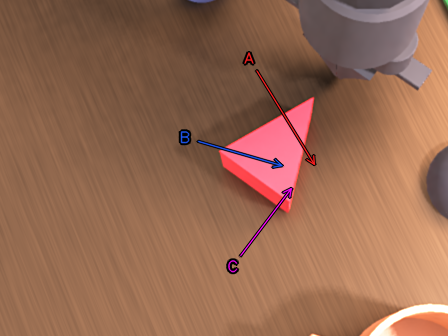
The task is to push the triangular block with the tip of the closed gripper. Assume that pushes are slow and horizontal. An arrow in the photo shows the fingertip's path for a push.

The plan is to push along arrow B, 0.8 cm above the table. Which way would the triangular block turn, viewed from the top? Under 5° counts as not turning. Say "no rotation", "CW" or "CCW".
CCW
